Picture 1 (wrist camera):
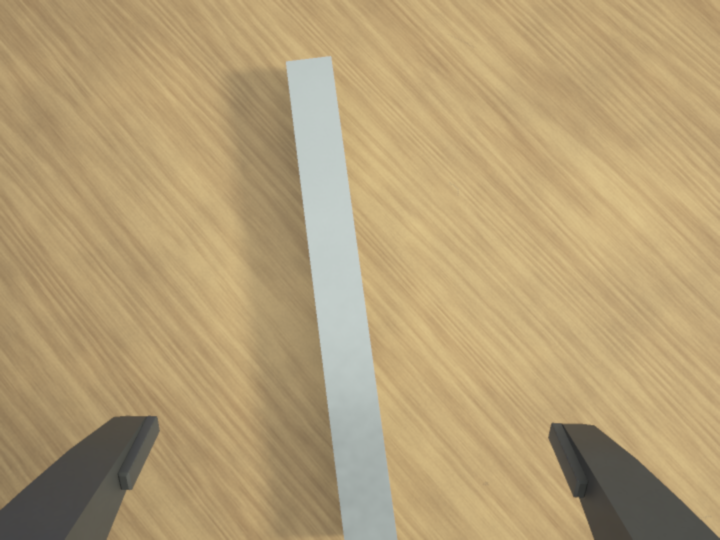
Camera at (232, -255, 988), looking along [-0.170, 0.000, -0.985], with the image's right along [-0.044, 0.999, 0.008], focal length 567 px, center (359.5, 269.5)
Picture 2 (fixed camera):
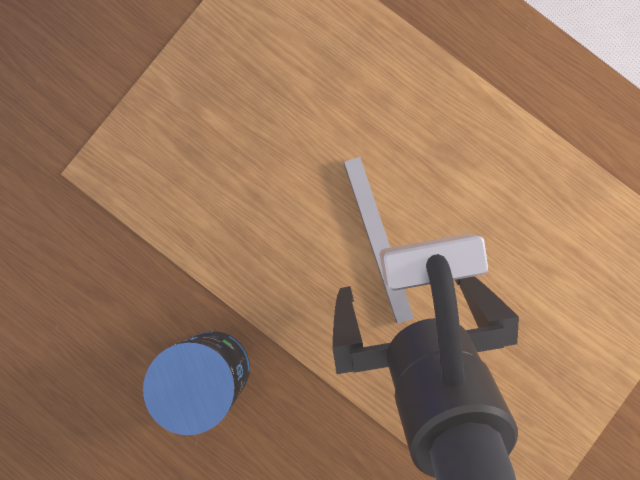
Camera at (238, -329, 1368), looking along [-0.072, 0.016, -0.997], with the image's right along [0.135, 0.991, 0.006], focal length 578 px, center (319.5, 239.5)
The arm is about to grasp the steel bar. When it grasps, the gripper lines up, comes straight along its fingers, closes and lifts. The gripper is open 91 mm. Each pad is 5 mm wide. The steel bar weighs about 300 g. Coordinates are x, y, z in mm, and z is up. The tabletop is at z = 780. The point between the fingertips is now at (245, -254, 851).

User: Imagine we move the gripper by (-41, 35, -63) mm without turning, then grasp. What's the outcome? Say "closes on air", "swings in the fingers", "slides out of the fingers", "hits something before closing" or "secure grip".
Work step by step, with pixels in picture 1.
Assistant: Open fingertips: (329, 290) and (585, 295)
Their height above the table: 7 mm
Way in: a finger hits the steel bar at (322, 305).
Answer: hits something before closing

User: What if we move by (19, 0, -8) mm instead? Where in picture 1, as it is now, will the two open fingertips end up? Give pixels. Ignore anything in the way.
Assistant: (161, 499) and (537, 505)

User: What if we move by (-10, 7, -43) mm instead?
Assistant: (233, 376) and (525, 381)
